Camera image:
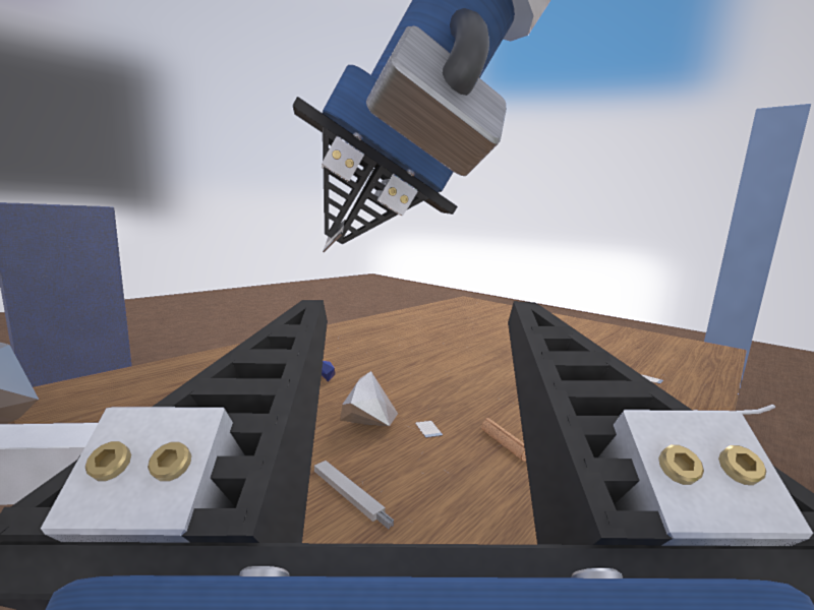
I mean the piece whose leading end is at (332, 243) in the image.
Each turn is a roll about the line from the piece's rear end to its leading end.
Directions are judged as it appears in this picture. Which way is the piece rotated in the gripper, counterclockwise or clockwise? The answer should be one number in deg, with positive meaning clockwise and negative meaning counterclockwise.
12
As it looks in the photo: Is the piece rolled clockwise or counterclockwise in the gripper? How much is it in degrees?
12 degrees clockwise
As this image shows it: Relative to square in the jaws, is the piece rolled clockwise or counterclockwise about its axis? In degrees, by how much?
12 degrees clockwise
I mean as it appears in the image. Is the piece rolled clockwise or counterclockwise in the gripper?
Clockwise
